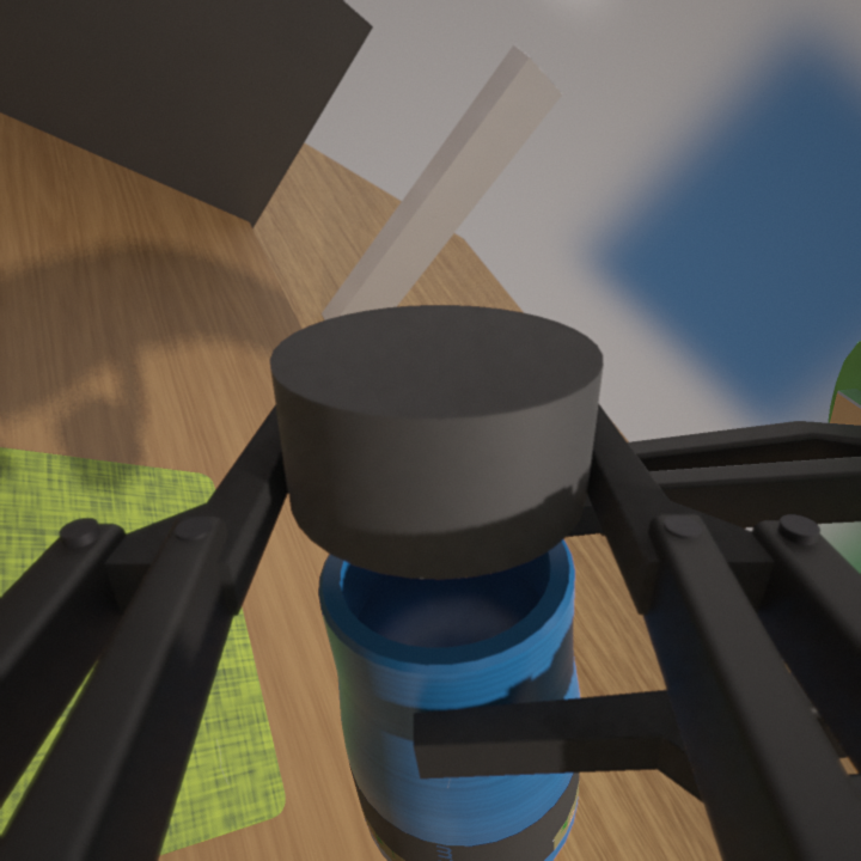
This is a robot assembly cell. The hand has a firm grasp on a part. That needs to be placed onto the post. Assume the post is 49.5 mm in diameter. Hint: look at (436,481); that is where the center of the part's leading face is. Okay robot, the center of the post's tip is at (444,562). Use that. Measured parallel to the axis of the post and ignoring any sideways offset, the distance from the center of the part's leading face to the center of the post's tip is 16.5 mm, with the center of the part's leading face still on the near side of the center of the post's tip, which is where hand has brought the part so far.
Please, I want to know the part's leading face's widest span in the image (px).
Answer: 294
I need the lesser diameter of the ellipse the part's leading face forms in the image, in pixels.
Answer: 161
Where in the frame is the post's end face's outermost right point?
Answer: (565,549)
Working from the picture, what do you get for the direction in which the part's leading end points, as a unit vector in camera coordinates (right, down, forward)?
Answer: [0.01, 0.89, 0.46]
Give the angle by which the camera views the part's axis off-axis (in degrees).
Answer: 58
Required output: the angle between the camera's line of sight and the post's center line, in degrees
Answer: 48
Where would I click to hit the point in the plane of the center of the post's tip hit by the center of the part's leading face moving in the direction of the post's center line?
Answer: (444,550)
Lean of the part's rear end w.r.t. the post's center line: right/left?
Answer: right
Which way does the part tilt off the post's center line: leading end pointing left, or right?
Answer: left
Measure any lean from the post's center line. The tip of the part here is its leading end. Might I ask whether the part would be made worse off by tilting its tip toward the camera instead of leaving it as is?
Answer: Yes
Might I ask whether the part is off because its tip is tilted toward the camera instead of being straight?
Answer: Yes
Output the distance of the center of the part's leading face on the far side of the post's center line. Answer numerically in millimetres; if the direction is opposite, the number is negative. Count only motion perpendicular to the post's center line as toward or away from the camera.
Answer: 3.6
